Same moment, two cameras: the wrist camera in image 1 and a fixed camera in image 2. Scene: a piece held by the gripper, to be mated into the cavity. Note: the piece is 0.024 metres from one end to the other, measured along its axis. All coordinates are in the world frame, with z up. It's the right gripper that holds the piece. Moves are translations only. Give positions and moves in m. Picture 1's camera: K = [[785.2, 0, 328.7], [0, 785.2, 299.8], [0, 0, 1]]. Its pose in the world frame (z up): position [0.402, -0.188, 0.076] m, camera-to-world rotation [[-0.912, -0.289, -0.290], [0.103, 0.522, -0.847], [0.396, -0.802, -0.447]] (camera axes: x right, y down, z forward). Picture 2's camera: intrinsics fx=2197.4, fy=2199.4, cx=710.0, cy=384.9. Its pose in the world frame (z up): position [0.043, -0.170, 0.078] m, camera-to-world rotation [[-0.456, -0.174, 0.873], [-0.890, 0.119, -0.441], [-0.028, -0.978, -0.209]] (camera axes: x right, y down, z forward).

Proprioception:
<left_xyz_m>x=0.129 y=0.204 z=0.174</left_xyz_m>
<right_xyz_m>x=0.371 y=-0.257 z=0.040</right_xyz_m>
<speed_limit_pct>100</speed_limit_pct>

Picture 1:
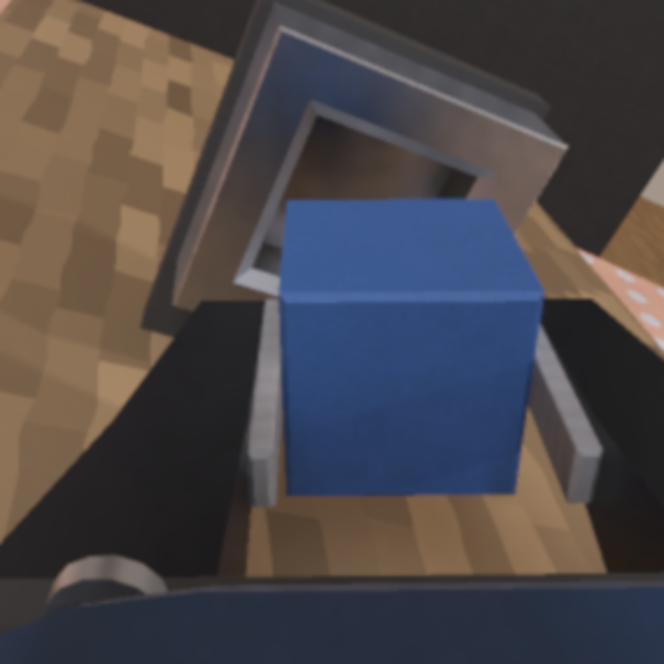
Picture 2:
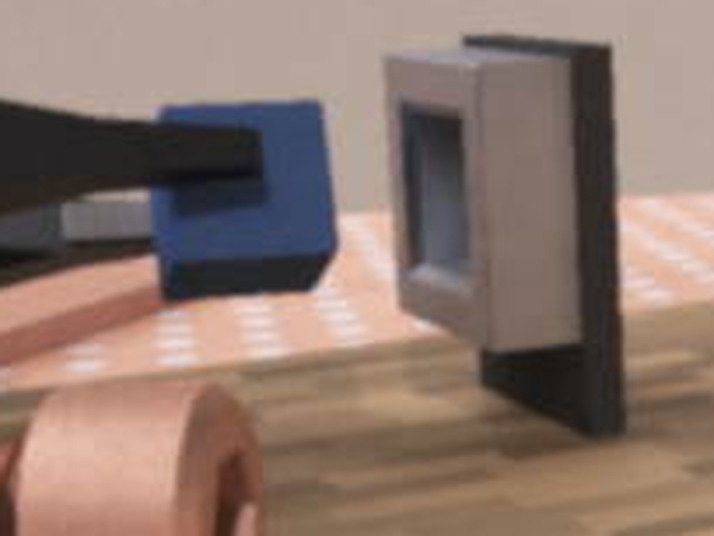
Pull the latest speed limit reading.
100%
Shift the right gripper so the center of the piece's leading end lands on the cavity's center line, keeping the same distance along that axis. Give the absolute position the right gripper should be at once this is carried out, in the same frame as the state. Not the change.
x=0.371 y=-0.257 z=0.039
